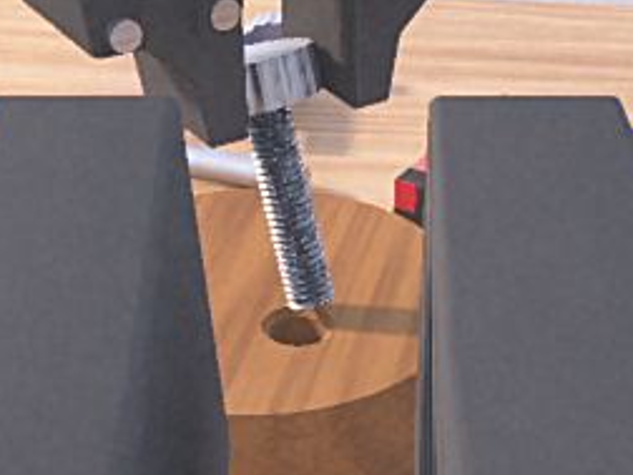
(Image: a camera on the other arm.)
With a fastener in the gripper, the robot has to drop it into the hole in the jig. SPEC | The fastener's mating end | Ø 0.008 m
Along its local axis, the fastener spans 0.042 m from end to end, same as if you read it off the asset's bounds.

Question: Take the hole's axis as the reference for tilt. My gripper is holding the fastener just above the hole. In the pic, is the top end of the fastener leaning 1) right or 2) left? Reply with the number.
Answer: 2

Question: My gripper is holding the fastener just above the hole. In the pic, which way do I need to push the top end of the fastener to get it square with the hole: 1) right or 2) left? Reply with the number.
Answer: 1

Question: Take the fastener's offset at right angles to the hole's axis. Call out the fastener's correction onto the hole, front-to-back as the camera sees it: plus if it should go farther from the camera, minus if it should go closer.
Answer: -3.6 mm

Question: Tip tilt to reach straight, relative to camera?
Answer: 14° away from the camera.

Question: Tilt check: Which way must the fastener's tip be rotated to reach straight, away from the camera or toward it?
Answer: The tip must be rotated 14° away from the camera.
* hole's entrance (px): [298, 325]
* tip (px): [311, 301]
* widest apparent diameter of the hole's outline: 57 px
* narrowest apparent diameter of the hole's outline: 32 px
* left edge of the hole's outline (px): [269, 325]
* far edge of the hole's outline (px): [298, 309]
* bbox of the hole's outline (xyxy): [269, 309, 326, 341]
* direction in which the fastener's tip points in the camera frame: [0.21, 0.91, 0.35]
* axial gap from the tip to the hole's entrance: 2.4 mm
